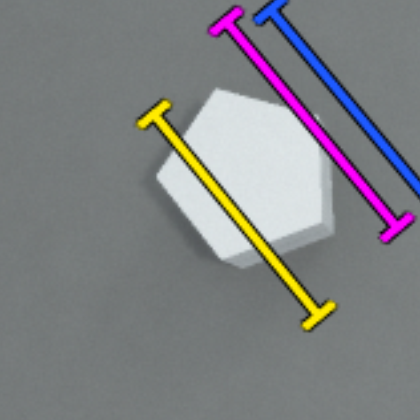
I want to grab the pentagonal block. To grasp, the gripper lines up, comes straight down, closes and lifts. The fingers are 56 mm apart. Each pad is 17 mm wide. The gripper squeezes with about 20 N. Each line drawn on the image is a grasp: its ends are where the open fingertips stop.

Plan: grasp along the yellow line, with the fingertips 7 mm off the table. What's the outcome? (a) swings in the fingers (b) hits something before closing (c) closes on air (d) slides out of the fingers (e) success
e
